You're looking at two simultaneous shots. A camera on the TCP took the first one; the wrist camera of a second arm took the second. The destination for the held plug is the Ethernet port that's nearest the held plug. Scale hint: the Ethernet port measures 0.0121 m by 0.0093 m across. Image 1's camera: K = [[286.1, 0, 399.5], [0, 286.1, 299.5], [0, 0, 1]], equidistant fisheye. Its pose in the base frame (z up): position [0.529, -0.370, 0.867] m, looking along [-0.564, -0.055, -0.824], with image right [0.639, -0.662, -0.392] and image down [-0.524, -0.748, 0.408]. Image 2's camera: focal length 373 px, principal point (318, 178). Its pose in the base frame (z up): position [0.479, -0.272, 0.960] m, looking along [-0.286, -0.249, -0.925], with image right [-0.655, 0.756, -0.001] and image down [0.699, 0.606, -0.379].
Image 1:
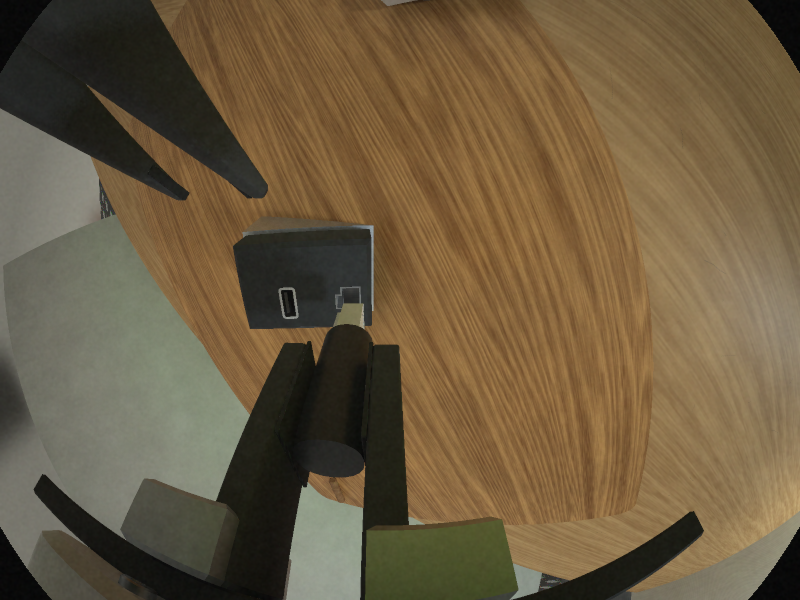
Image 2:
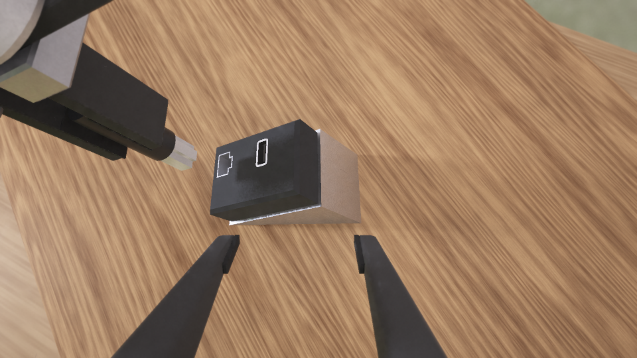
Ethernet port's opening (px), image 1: (350, 301)
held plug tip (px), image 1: (354, 318)
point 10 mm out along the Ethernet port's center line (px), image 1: (350, 313)
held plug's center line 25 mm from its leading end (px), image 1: (344, 366)
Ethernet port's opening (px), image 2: (223, 164)
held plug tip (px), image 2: (188, 158)
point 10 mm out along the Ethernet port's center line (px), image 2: (209, 157)
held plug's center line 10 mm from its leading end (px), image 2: (172, 150)
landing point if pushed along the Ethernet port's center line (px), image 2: (220, 173)
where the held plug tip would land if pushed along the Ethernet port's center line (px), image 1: (354, 291)
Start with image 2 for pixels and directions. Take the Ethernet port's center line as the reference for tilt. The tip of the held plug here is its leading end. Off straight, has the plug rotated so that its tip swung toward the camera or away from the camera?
Away from the camera
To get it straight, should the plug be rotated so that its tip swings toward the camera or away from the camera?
Toward the camera
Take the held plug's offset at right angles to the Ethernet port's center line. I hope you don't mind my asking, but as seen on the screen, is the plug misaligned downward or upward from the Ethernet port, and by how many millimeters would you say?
Downward, 5 mm
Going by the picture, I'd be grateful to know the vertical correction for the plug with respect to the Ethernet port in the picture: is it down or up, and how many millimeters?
Up, 5 mm
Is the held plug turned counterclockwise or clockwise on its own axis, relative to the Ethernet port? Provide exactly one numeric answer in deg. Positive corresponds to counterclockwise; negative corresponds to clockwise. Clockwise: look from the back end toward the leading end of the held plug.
+1
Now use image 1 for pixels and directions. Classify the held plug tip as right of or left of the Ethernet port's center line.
right
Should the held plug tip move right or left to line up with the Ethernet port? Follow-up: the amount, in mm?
1 mm left
